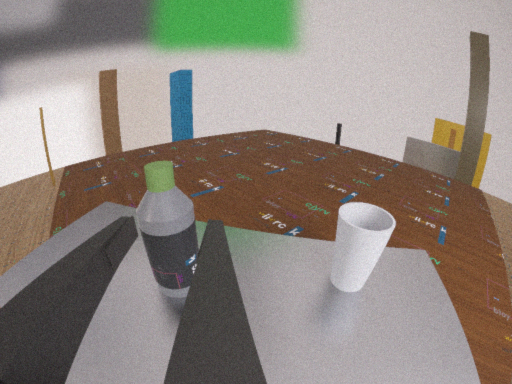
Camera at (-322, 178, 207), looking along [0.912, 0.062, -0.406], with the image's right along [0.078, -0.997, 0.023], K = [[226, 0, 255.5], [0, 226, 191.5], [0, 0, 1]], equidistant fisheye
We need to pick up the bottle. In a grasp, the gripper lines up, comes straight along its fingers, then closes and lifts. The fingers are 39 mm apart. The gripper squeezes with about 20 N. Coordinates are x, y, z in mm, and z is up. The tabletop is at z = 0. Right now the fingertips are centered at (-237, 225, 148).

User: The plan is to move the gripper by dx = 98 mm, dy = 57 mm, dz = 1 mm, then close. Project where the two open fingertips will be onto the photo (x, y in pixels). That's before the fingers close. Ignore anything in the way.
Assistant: (141, 164) and (178, 163)

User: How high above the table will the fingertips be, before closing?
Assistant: 149 mm

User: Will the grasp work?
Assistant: Yes

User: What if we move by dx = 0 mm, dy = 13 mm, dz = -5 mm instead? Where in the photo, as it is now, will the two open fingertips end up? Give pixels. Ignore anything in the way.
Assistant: (120, 230) and (186, 235)

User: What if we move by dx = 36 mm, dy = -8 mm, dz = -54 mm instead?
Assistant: (186, 263) and (238, 265)
